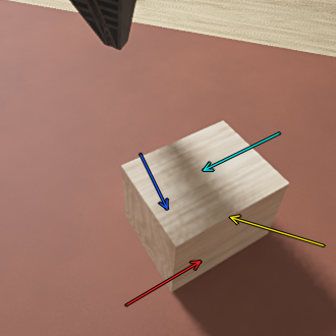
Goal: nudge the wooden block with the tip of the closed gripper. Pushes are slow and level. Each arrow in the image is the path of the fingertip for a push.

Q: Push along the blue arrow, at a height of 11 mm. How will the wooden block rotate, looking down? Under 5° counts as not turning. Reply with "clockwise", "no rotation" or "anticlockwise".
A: anticlockwise

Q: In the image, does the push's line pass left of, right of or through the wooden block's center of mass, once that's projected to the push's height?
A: Left of it

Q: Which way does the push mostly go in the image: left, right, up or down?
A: down

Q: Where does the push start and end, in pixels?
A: From [140, 154] to [166, 208]
